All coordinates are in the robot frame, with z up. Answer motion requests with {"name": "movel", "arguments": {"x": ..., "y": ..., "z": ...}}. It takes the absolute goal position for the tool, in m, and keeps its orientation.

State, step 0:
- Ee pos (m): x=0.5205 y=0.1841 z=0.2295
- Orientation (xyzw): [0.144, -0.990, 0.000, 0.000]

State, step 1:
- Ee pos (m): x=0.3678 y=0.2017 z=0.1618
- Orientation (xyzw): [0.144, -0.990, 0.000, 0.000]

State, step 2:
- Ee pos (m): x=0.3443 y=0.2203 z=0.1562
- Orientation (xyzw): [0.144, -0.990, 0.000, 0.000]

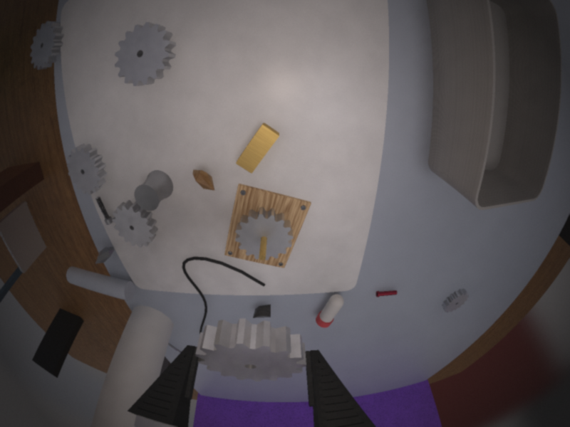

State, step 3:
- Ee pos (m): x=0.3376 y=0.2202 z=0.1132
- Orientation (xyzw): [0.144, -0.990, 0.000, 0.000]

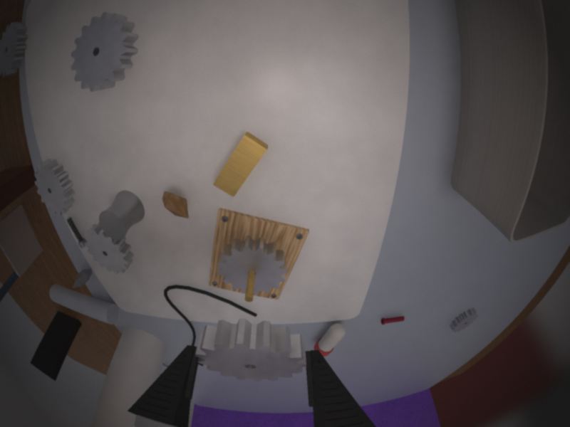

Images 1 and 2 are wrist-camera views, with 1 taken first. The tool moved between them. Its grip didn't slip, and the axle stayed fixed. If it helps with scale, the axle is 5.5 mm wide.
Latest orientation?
[0.144, -0.990, 0.000, 0.000]

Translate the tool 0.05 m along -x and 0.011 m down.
{"name": "movel", "arguments": {"x": 0.2876, "y": 0.2202, "z": 0.1022}}
